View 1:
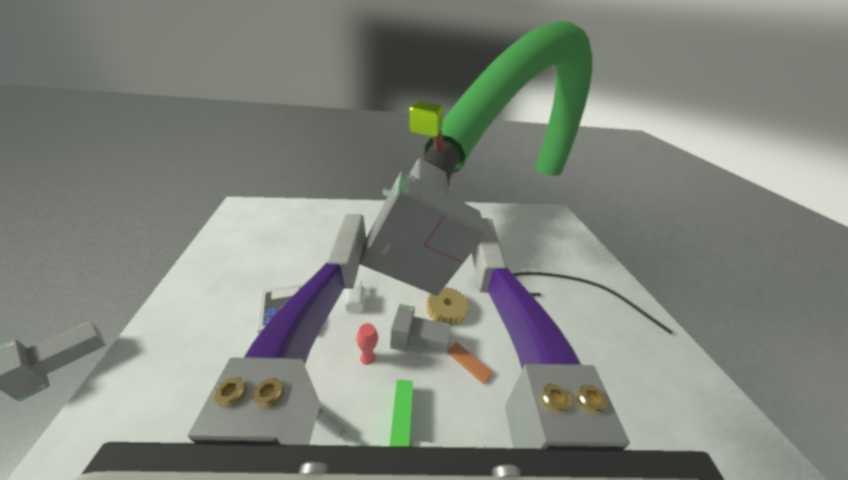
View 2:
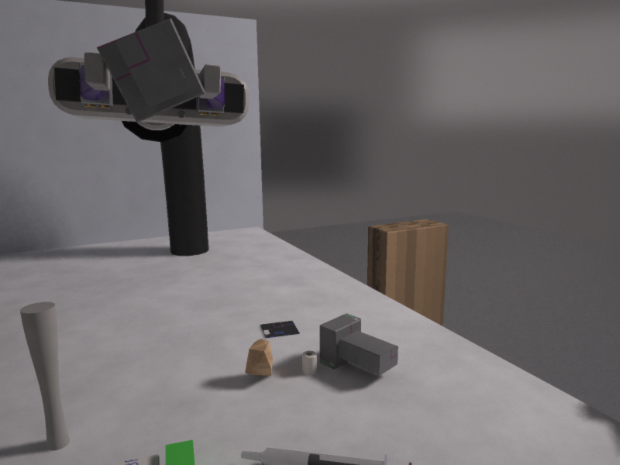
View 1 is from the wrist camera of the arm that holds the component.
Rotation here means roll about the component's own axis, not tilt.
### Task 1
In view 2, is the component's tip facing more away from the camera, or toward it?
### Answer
Toward

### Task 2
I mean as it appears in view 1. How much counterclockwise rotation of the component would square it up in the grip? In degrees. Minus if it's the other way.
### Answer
27

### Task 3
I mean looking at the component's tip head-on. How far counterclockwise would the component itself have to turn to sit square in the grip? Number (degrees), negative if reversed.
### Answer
-27
